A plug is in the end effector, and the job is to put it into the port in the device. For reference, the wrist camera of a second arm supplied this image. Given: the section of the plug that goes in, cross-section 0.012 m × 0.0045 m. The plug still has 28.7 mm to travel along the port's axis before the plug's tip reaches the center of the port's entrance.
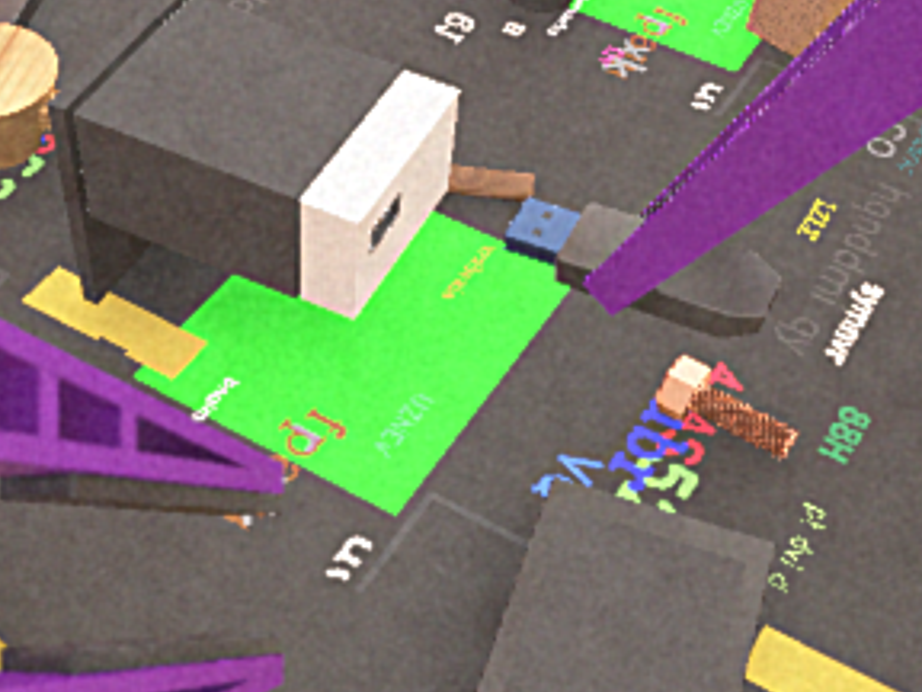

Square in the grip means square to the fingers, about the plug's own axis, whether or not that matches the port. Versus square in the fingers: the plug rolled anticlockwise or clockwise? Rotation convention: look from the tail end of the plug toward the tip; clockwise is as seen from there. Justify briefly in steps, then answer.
Across its tip, its midline runs from [514, 232] to [516, 215]
Square in the fingers, that would run from [513, 234] to [517, 213]
So it's rolled about 21° anticlockwise
Final answer: Anticlockwise

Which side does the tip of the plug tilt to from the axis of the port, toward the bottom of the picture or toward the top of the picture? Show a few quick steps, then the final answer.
Tip at [515, 223]
50 mm back along its center line: [755, 301]
If it were straight, that would be at [752, 311]
The difference has a component of 10.6 px toward the top of the picture
At about 5.44 px/mm, that's 10.6 / 5.44 = 1.9 mm
Its tail end leans asin(1.9 / 50) = 2° that way, so its tip points toward the bottom of the picture
Final answer: Down

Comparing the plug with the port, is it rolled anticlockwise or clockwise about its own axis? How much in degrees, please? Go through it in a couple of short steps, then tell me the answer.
Across its tip, its midline runs from [514, 232] to [516, 215]
Matched to the port, that would run from [514, 232] to [516, 214]
So it's rolled about 2° anticlockwise
Final answer: Anticlockwise, 2°

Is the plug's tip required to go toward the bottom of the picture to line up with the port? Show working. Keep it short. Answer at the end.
Tip at [515, 223], port at [384, 223]
Gap along the axis ≈ 28.7 mm
Pushed straight in, it lands at [388, 176]
Its miss has a component of 45.0 px toward the top of the picture
Scale that way ≈ 4.92 px/mm
Offset = 45.0 / 4.92 = 9.1 mm
Final answer: Yes

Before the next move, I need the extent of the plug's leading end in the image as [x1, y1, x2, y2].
[502, 196, 528, 251]

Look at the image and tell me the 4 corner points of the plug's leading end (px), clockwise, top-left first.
[528, 196], [526, 213], [502, 251], [503, 234]

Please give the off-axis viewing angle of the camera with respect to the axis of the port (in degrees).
72°

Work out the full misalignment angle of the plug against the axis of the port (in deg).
3°
